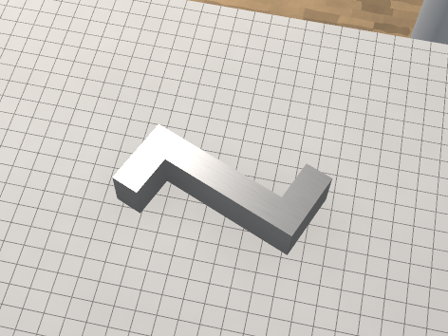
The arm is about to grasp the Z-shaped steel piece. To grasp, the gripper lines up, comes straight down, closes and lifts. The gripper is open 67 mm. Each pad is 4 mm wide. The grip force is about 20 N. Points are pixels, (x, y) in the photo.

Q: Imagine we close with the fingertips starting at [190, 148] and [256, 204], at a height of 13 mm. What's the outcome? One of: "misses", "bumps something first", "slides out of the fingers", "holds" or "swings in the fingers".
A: bumps something first
